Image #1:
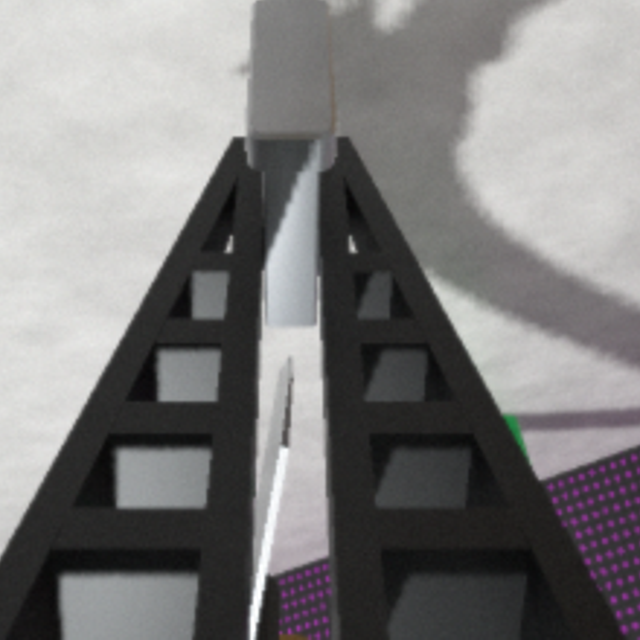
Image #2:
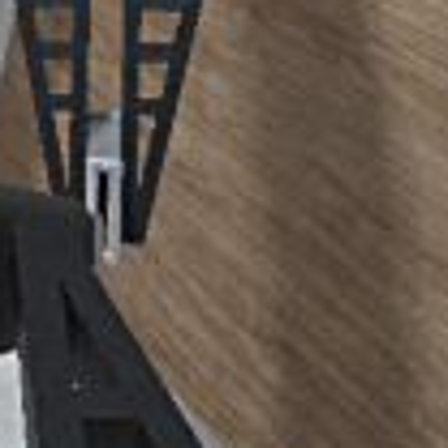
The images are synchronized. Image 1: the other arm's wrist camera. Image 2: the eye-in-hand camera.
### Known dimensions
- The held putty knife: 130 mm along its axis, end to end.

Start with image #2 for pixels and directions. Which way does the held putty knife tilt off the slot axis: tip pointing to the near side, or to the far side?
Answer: far side

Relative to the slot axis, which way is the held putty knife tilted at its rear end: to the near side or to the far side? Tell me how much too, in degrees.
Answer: 18.7° to the near side

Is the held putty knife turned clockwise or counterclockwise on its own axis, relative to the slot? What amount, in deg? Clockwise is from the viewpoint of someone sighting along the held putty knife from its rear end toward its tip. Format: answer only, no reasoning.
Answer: 0.6° clockwise

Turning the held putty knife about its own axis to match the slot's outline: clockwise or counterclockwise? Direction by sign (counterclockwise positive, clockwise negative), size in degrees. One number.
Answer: 0.6

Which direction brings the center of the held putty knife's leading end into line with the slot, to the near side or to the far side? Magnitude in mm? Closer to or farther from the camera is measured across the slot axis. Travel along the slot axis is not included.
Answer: 0 mm

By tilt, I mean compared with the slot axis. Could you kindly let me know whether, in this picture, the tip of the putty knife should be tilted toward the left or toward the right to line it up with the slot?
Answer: The tip should be tilted toward the left.

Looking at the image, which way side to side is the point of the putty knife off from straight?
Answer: Right

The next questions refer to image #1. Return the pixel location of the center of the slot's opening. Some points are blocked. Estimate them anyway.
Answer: x=290, y=260

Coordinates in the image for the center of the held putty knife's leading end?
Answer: x=290, y=367

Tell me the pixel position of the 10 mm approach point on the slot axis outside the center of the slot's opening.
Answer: x=290, y=303

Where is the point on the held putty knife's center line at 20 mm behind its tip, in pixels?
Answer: x=272, y=468

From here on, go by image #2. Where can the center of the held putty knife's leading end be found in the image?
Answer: x=103, y=260

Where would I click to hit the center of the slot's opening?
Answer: x=103, y=212

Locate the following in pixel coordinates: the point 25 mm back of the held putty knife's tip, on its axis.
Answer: x=81, y=261

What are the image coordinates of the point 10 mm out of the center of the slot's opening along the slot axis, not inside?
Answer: x=103, y=229

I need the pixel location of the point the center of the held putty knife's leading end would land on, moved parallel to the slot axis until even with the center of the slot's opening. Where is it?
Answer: x=103, y=212

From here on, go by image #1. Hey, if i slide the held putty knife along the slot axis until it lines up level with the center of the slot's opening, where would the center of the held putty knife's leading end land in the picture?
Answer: x=290, y=261
